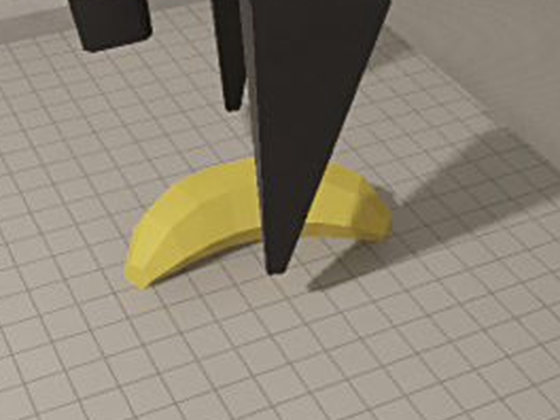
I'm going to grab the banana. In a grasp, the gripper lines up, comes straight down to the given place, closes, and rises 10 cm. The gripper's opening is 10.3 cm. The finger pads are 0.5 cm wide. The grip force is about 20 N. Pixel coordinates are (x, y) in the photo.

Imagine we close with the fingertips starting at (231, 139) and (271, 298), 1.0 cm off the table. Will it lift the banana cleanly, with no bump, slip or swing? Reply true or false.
true
